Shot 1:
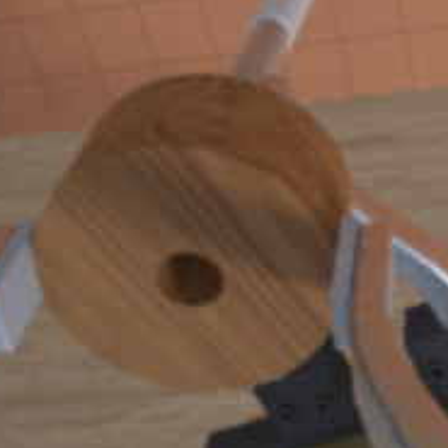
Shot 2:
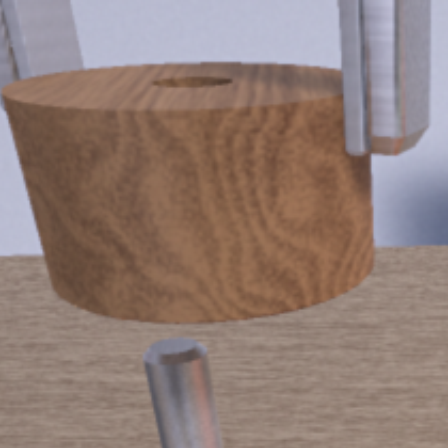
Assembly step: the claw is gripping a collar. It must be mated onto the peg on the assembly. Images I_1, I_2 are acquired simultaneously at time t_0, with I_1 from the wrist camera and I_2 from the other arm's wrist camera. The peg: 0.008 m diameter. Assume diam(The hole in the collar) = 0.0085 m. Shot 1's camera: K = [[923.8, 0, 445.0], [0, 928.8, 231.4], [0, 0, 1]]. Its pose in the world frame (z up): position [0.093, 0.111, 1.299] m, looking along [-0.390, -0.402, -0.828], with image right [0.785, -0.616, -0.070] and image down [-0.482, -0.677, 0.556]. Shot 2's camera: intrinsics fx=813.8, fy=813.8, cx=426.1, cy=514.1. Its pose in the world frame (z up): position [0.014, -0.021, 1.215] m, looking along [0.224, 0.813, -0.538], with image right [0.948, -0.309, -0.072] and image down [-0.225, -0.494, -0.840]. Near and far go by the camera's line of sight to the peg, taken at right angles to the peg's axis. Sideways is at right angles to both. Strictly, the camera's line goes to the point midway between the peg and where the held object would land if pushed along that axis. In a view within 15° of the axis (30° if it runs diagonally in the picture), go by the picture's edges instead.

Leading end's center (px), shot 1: (219, 195)
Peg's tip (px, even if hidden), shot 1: (195, 180)
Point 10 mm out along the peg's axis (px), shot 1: (177, 213)
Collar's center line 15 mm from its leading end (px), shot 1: (197, 257)
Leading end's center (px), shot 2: (218, 265)
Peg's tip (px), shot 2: (173, 345)
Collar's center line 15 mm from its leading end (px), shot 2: (199, 130)
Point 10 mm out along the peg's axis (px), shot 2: (158, 265)
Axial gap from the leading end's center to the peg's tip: 9.7 mm
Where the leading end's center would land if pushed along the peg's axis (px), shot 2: (230, 342)
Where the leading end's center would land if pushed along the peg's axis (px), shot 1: (234, 163)
